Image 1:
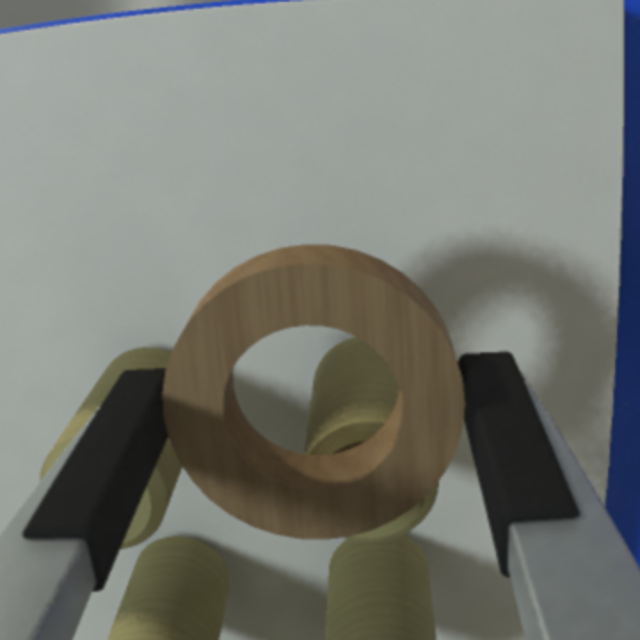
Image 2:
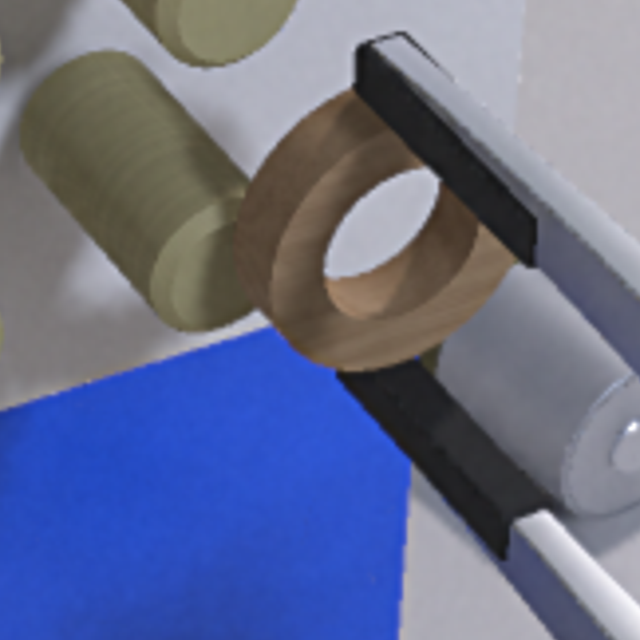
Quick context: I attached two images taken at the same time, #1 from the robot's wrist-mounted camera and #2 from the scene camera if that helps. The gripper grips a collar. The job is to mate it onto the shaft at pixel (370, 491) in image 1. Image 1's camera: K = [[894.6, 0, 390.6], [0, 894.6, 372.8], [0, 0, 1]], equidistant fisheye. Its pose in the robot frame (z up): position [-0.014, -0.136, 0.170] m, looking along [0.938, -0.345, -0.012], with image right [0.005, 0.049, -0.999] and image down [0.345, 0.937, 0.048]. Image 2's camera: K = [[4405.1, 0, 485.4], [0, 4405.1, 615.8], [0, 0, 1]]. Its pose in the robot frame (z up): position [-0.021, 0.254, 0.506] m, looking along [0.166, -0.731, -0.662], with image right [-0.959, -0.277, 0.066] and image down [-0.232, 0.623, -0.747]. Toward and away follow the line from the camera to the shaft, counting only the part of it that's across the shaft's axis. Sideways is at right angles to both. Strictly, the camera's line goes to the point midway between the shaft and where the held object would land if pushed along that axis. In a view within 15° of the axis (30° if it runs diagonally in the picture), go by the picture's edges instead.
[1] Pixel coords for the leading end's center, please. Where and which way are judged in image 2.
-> [363, 202]

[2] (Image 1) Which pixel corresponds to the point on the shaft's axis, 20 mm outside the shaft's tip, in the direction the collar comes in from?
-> [371, 570]

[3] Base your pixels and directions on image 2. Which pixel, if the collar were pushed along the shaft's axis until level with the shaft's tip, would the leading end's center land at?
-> [357, 196]

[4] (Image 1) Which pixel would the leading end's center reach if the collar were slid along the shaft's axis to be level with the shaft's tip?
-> [316, 376]

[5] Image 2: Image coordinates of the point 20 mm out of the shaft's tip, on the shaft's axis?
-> [308, 364]

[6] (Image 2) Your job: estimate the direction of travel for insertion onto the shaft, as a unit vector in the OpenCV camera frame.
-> [-0.52, -0.59, 0.62]

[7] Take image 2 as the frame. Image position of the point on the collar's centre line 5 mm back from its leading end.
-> [383, 224]

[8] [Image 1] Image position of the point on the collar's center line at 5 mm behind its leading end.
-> [314, 395]

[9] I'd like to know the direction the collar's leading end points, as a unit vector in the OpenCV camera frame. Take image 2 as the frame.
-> [-0.52, -0.59, 0.62]

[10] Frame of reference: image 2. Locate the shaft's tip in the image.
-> [229, 275]

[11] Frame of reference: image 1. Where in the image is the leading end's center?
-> [316, 380]

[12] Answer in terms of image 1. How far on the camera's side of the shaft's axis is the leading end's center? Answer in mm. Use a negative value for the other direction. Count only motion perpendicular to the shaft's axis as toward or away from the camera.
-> 17

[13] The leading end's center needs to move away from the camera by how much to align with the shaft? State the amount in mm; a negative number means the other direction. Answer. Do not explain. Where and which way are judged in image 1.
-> 17
